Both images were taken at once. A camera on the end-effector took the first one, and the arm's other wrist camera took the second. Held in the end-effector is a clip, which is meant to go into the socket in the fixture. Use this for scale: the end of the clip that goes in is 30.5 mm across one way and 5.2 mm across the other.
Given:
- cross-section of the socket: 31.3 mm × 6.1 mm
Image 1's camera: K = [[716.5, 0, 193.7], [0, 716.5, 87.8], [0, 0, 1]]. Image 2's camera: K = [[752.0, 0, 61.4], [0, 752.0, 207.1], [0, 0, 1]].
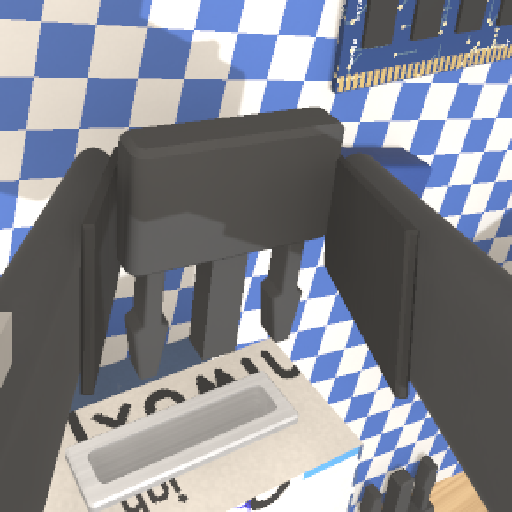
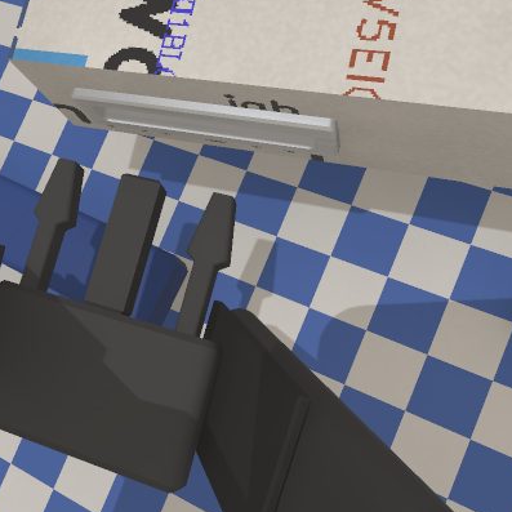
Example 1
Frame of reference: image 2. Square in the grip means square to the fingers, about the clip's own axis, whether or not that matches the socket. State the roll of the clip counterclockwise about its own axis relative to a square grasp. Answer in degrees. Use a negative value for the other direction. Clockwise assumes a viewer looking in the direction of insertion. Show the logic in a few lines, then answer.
Across its leading end, its midline runs from (63, 162) to (235, 200)
Square in the fingers, that would run from (58, 152) to (231, 208)
So it's rolled about 24° counterclockwise
Answer: 24
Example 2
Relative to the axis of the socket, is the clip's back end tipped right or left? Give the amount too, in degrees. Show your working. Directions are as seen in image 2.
Leading end at (145, 180)
30 mm back along its center line: (88, 375)
If it were straight, that would be at (94, 377)
The difference has a component of 6.9 px left
At about 6.94 px/mm, that's 6.9 / 6.94 = 1.0 mm
Its back end leans asin(1.0 / 30) = 2° that way, so its leading end points right
Answer: Left, 2 degrees
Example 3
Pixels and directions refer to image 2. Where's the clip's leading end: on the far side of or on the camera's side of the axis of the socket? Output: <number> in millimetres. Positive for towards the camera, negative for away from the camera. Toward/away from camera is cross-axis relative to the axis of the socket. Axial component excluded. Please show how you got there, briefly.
Image 2: leading end at (145, 180), socket at (199, 127)
Image 1: leading end at (211, 347), socket at (186, 430)
Let g be the gap along the axis, d the offset away from image 2's camera, and s the offset to the right in image 2
s ≈ -5.6 mm
In image 2 it looks 9.6 mm out along the axis: 0.95 g + 0.3 d + 0.01 s = 9.6
In image 1 it looks 12.6 mm out along the axis: 0.66 g + 0.73 d - 0.18 s = 12.6
Solving: g = 7.2 mm, d = 9.4 mm
Answer: -9.4
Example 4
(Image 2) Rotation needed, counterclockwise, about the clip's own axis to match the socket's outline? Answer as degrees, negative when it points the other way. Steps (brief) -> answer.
Across its leading end, its midline runs from (63, 162) to (235, 200)
Matched to the socket, that would run from (65, 163) to (234, 199)
So it's rolled about 4° clockwise
Answer: 4
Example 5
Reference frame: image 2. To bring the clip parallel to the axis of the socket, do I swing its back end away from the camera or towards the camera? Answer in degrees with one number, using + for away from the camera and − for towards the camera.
-1
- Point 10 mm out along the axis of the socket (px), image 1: (189, 382)
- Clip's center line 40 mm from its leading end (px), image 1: (236, 132)
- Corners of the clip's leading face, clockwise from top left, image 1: (128, 357), (274, 319), (289, 338), (140, 380)
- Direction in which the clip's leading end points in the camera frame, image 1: [-0.08, 0.92, 0.38]
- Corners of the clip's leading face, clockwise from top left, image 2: (58, 157), (233, 196), (237, 205), (68, 166)
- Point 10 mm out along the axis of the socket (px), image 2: (182, 195)
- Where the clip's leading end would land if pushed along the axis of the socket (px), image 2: (156, 136)
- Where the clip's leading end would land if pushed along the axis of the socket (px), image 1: (209, 379)
